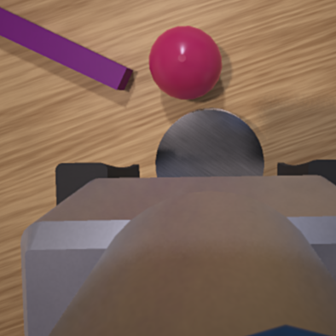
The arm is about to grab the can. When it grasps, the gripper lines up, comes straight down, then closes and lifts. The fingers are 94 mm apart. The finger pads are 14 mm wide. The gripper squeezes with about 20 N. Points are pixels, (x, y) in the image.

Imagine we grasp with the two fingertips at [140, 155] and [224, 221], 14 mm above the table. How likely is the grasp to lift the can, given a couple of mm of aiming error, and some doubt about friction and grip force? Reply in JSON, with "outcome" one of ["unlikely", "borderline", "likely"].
{"outcome": "unlikely"}
